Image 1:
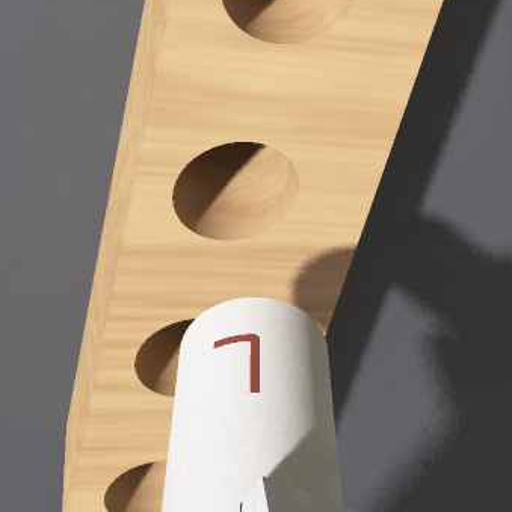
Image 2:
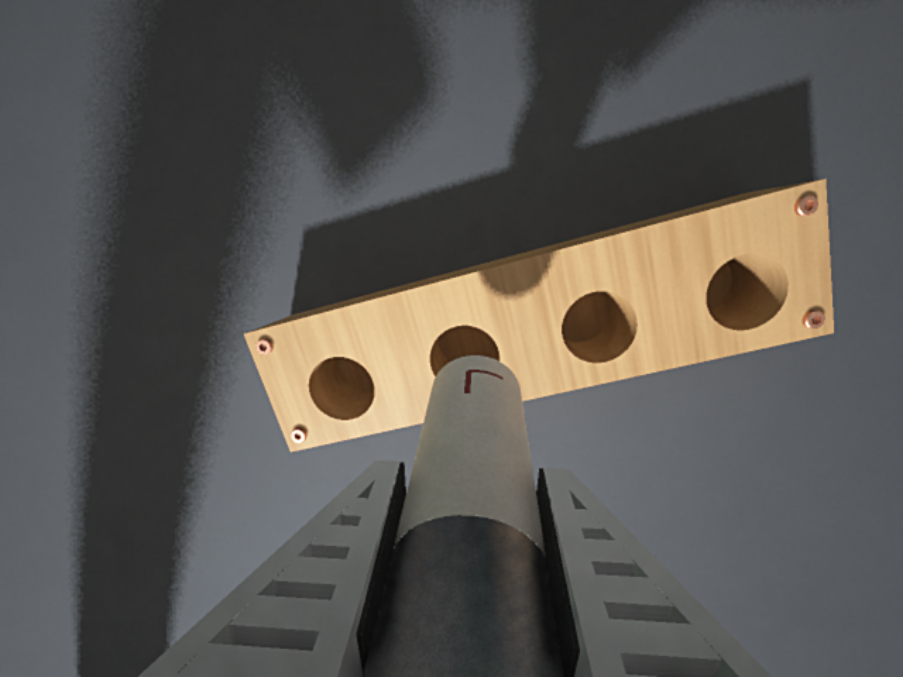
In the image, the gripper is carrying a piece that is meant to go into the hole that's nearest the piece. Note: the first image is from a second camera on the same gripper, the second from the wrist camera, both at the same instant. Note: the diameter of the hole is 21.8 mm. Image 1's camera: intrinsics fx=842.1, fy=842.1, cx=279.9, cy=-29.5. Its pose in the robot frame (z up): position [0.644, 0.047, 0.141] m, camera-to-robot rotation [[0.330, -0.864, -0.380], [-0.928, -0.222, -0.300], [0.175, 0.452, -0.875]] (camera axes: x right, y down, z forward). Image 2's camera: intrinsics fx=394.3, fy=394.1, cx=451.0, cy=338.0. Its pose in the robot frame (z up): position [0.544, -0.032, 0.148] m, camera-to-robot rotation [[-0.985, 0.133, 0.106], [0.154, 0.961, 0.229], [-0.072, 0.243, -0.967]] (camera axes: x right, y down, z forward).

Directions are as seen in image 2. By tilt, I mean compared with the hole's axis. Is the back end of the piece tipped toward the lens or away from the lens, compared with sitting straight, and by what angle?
Away from the lens, 10°
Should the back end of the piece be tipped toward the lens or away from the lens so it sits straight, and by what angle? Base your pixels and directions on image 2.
Toward the lens, 10°
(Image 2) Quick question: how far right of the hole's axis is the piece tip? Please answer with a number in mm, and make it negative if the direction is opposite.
3.8
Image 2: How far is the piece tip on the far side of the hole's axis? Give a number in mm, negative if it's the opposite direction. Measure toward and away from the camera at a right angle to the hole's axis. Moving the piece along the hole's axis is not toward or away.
-0.8
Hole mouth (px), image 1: [236, 192]
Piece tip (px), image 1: [253, 352]
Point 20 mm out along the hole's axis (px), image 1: [253, 283]
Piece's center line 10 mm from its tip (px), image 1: [253, 413]
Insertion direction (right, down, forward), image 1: [-0.17, -0.45, 0.87]
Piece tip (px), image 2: [475, 394]
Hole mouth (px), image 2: [464, 359]
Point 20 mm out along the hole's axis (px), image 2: [461, 382]
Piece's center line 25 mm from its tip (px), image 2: [472, 470]
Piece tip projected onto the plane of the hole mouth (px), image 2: [477, 358]
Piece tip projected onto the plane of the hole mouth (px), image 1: [229, 209]
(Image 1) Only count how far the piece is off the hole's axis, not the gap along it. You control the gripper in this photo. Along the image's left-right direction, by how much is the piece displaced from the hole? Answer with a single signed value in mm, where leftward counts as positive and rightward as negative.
+1.7 mm
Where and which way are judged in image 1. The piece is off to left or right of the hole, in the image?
Left
